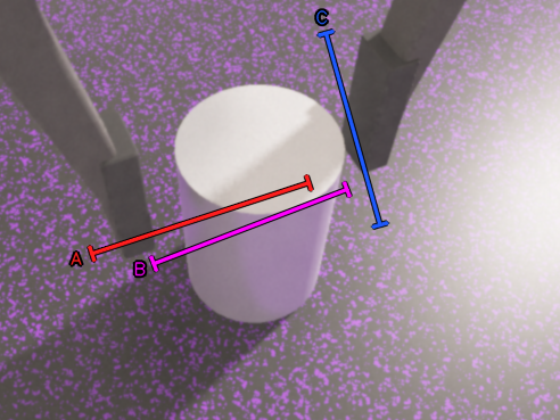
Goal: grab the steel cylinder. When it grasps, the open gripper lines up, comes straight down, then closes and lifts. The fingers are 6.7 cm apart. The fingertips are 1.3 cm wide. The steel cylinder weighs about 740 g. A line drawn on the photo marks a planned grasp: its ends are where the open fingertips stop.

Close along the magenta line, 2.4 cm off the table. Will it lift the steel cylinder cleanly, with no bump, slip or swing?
Yes
